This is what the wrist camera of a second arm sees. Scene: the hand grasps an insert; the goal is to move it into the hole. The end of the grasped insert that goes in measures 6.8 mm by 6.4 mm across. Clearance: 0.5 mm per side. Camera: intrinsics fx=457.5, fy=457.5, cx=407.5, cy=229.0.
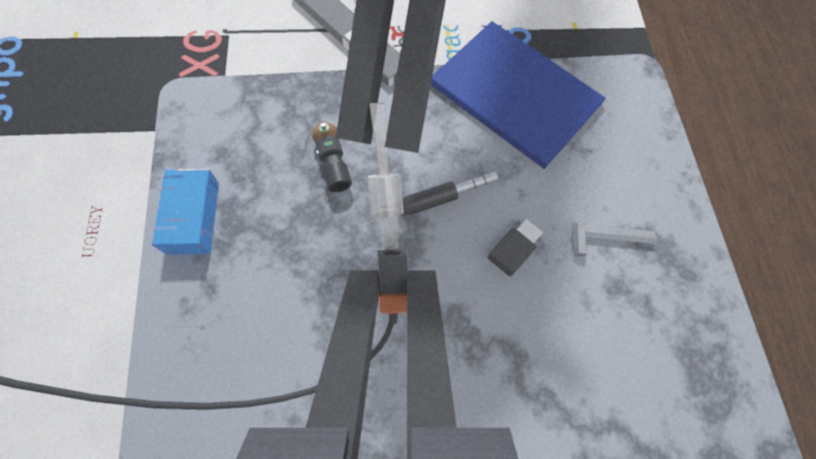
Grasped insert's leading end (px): (390, 247)
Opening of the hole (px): (391, 252)
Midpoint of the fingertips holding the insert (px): (377, 145)
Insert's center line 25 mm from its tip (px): (385, 188)
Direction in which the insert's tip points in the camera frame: [0.08, 0.97, 0.21]
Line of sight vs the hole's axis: 76 degrees
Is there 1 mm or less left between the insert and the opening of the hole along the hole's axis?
Yes
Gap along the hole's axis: 0 mm
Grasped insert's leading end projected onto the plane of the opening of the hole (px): (390, 248)
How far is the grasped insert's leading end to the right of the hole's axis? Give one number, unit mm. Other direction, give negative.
0
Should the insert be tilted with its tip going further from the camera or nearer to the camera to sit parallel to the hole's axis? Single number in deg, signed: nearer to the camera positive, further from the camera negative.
+1
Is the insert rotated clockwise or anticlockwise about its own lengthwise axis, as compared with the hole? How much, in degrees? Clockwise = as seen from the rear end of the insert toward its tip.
Hard to tell from this view: somewhere between 27 degrees clockwise and 2 degrees anticlockwise. I'd look again from closer, or from another side.
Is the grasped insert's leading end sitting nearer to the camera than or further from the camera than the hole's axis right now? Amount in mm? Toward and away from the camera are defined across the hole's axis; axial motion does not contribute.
Further, 8 mm
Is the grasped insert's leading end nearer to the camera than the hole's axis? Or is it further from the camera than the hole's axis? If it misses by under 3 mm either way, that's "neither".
Further
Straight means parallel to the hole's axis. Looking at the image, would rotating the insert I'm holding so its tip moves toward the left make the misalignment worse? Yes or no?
No
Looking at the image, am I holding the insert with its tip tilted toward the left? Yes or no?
No
